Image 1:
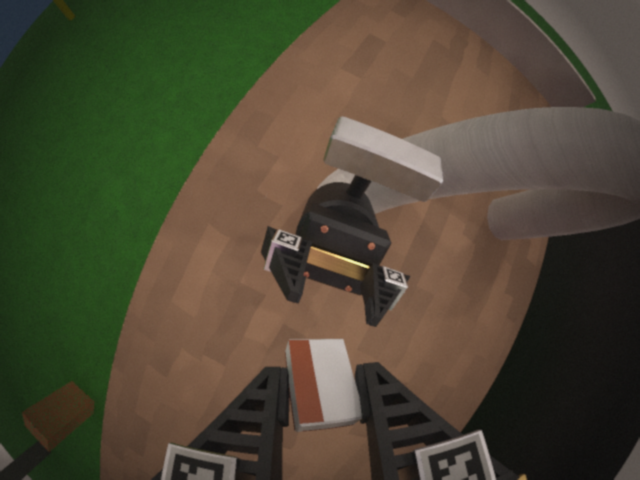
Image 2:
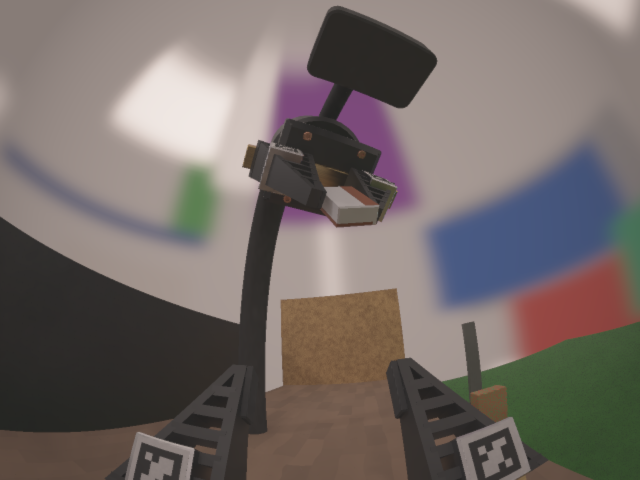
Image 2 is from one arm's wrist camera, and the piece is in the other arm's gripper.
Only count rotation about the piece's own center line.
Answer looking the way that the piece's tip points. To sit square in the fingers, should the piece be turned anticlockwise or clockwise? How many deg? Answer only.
Anticlockwise, 15.3°
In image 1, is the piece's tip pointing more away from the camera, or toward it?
Away
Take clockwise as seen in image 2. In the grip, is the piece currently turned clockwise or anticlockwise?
Anticlockwise
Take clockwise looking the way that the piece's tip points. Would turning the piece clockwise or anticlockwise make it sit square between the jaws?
Anticlockwise
